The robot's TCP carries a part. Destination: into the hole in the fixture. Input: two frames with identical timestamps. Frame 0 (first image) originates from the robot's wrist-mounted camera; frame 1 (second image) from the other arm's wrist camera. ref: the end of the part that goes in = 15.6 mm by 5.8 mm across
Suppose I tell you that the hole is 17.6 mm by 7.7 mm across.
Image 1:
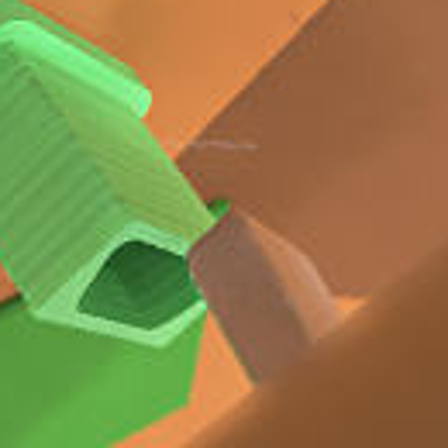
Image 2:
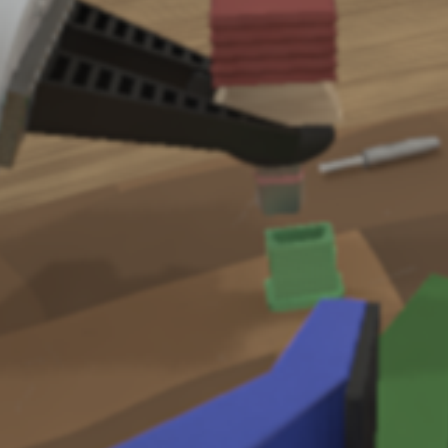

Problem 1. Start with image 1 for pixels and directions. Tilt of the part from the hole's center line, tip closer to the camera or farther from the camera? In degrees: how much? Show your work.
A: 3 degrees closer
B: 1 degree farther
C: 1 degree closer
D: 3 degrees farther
If it were straight, the part would be seen about 66° from end-on
It's seen about 69° from end-on
Its tail end leans 69 - 66 = 3° farther from the camera, so its tip points closer to the camera
Answer: A
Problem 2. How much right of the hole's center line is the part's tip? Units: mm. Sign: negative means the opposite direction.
+7.2
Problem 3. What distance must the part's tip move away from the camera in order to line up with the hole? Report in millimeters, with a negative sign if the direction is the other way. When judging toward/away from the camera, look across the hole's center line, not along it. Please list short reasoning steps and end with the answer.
Image 1: tip at x=238, y=248, hole at x=149, y=289
Image 2: tip at x=281, y=209, hole at x=299, y=235
Let g be the gap along the axis, d the offset away from image 1's camera, and s the offset to the right in image 1
s ≈ 7.2 mm
In image 1 it looks 1.2 mm out along the axis: 0.91 g + 0.42 d - 0.02 s = 1.2
In image 2 it looks -5.0 mm across the axis (right is positive): 0.98 d + 0.2 s = -5.0
Solving: g = 4.5 mm, d = -6.6 mm
Answer: +6.6
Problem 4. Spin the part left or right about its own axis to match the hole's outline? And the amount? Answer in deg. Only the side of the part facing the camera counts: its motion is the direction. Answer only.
4 degrees left
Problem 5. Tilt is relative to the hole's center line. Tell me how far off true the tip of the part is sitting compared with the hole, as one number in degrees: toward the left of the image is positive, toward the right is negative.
-5°
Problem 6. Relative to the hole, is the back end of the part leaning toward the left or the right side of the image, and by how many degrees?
Toward the left side, 5 degrees
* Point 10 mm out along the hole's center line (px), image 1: x=218, y=388
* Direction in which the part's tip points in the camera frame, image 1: [-0.51, -0.85, 0.16]
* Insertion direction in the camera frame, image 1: [-0.59, -0.78, 0.21]
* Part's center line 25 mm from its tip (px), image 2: x=277, y=142
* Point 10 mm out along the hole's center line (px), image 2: x=297, y=207
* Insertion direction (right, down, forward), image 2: [0.01, 0.80, 0.60]
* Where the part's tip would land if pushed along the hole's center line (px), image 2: x=282, y=221
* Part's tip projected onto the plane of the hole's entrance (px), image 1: x=205, y=203
